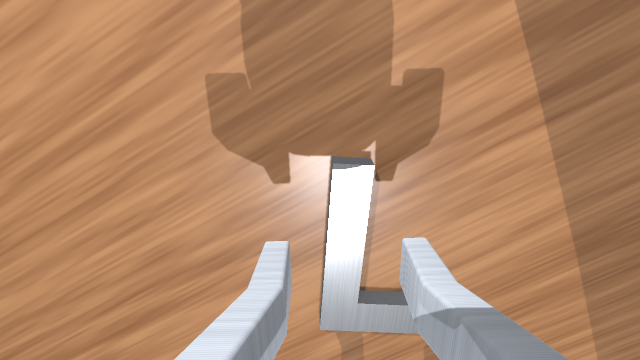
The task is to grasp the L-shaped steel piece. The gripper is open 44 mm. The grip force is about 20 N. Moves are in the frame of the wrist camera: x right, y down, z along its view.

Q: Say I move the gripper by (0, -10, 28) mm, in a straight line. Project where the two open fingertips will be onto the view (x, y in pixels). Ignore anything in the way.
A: (294, 228) and (386, 225)

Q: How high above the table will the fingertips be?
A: 34 mm

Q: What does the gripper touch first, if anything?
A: Nothing

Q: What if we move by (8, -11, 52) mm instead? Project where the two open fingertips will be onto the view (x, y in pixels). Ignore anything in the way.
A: (312, 220) and (392, 218)

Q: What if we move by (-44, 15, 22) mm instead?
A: (200, 284) and (295, 281)
